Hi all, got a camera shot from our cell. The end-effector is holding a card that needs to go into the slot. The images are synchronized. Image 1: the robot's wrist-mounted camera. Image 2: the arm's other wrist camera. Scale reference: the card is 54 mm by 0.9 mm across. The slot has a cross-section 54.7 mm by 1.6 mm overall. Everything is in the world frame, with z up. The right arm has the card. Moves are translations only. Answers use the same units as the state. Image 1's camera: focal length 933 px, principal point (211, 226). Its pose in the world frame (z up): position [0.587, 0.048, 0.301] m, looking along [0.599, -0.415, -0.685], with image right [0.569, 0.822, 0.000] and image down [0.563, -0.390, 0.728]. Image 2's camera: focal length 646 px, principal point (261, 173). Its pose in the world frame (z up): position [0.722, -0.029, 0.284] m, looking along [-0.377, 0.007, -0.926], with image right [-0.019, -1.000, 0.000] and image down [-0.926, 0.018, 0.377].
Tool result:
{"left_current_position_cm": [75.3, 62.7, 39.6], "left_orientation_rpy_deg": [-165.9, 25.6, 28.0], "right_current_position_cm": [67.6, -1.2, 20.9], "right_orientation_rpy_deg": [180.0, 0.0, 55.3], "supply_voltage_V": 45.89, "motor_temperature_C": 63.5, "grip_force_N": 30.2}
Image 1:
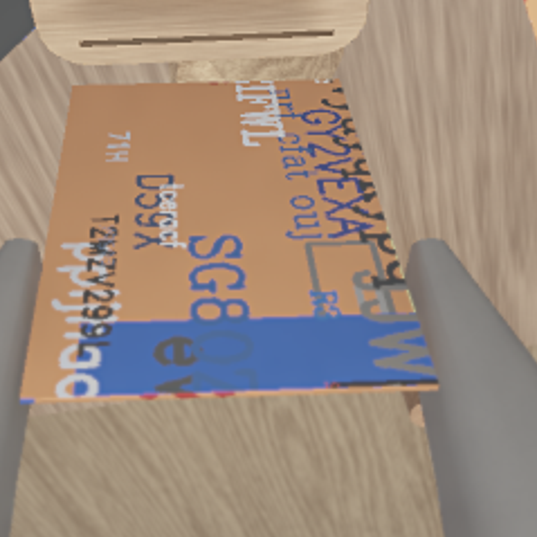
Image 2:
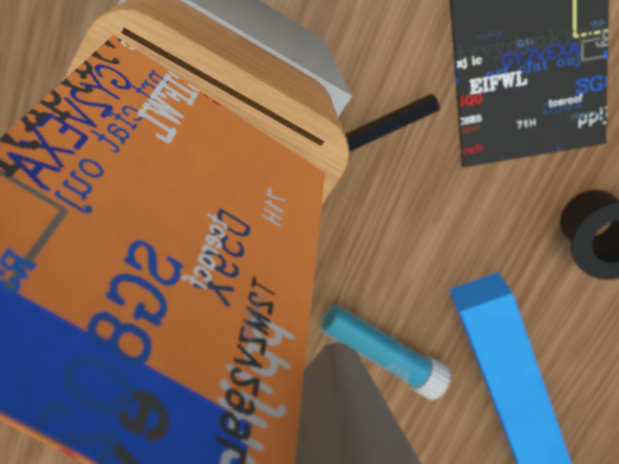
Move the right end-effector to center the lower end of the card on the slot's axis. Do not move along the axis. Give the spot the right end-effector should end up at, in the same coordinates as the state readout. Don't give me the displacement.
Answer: [67.6, -1.2, 20.9]

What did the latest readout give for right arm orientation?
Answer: [180.0, 0.0, 55.3]

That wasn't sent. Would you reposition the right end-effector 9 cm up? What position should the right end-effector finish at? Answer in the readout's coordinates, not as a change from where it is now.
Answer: [67.6, -1.2, 29.9]
